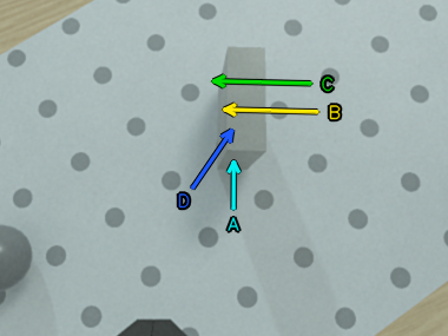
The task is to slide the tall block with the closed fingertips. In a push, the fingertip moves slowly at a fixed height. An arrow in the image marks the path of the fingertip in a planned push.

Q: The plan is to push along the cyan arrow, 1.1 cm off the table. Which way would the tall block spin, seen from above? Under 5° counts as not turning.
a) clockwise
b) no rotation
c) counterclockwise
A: b
